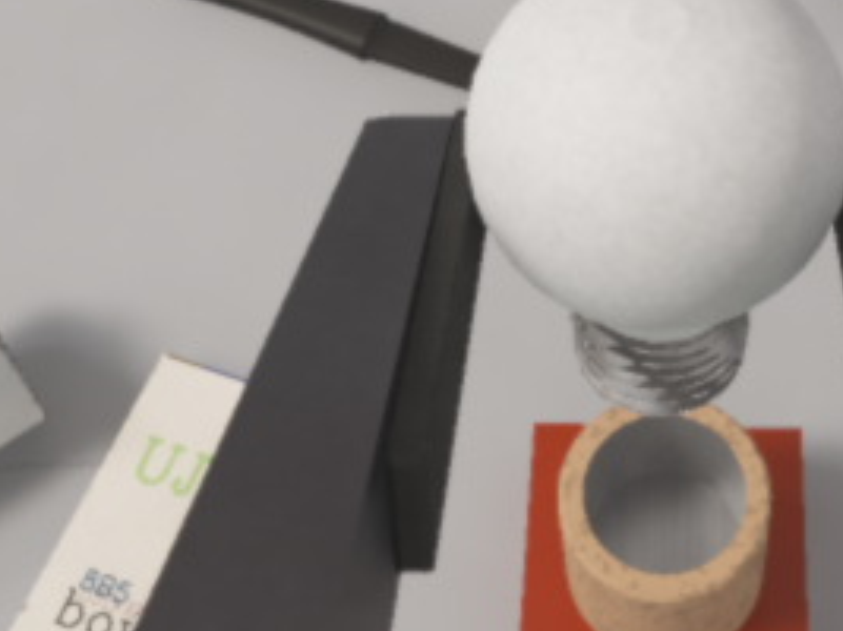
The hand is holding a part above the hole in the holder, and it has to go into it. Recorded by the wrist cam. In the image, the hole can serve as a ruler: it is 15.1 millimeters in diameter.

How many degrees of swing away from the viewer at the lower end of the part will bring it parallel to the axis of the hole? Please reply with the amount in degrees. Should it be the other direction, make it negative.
0
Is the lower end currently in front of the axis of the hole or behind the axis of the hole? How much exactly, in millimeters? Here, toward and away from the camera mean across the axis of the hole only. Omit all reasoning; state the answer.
2 mm behind
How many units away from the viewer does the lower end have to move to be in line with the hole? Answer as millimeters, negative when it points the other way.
-2
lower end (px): [660, 338]
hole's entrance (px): [664, 492]
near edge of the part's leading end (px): [661, 418]
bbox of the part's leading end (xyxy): [576, 262, 745, 418]
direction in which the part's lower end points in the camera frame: [0.02, 0.62, 0.78]
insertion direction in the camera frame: [0.02, 0.62, 0.78]
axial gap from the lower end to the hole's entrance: 28 mm
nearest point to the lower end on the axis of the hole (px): [663, 357]
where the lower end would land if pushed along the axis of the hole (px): [662, 474]
